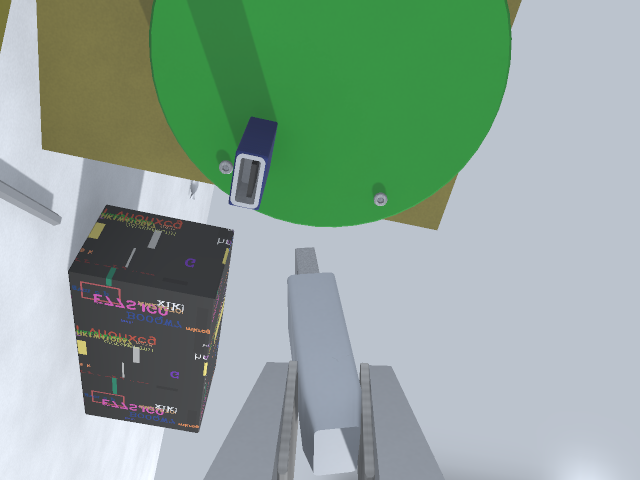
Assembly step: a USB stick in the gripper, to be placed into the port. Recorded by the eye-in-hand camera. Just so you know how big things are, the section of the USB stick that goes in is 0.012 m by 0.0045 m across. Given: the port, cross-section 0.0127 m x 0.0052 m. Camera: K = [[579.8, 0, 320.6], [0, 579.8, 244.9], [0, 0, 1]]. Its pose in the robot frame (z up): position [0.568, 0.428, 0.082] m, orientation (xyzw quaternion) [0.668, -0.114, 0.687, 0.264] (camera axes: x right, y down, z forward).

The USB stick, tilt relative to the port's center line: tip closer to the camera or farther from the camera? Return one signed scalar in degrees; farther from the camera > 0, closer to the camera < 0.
-3.8
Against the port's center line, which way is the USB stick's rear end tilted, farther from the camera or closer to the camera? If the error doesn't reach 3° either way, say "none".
farther
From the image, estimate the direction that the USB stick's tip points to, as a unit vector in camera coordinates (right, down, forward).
[-0.13, -0.60, 0.79]
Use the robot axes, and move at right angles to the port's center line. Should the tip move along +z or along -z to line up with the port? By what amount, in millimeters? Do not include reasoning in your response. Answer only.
18 mm -z
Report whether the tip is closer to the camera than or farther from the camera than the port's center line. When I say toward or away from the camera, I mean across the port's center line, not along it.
farther
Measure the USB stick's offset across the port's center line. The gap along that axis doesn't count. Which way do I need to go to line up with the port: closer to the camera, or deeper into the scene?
Closer to the camera.
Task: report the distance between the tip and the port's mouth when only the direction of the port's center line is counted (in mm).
23
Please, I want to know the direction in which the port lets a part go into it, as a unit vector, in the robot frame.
[1.00, 0.00, 0.00]
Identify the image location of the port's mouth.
[247, 181]
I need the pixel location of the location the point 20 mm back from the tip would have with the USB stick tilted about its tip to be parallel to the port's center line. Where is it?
[299, 320]
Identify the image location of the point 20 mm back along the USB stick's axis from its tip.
[315, 327]
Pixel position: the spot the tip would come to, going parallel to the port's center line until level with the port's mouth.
[309, 221]
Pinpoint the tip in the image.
[304, 267]
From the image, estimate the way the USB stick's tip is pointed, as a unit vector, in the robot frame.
[0.98, 0.07, -0.18]
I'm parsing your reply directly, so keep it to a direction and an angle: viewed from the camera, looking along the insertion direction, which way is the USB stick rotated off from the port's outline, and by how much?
counterclockwise 11.3°
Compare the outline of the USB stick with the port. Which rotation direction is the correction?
Clockwise
